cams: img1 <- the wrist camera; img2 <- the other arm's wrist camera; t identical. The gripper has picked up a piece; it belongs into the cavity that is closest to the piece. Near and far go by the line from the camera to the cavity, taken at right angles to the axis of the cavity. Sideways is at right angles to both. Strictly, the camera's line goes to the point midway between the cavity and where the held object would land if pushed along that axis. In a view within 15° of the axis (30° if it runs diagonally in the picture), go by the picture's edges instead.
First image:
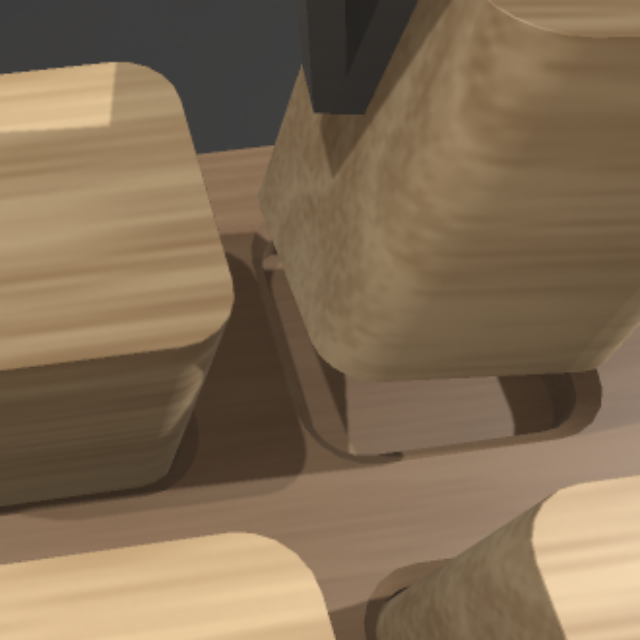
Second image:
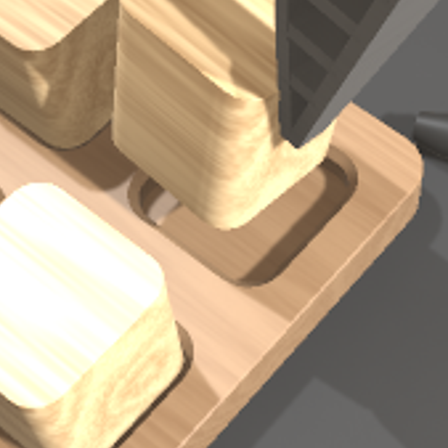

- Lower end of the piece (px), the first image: x=424, y=264
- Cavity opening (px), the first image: x=420, y=315
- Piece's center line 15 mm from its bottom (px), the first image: x=487, y=155
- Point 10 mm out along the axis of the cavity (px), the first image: x=454, y=269
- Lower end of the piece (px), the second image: x=221, y=140
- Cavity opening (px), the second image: x=243, y=184
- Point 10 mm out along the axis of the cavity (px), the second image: x=240, y=158
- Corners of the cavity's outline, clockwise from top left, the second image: x=124, y=195, x=234, y=88, x=361, y=174, x=252, y=290
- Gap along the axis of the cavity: 12.1 mm
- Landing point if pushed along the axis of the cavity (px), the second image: x=225, y=173
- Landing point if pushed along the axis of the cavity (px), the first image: x=385, y=321

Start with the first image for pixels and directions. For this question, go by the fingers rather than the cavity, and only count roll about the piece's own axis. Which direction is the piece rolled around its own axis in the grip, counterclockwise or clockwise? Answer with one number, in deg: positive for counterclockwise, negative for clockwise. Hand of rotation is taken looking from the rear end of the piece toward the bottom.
6

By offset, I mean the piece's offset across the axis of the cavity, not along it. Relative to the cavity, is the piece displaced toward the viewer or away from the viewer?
Toward the viewer

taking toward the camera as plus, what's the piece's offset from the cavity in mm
+3.5 mm

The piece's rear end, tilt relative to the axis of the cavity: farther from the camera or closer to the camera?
Farther

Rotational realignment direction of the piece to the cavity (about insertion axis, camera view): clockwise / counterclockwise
counterclockwise

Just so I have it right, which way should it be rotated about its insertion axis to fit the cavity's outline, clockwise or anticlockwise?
Anticlockwise

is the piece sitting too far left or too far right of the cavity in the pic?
too far left

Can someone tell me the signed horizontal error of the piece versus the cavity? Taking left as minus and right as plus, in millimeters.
-3.2 mm
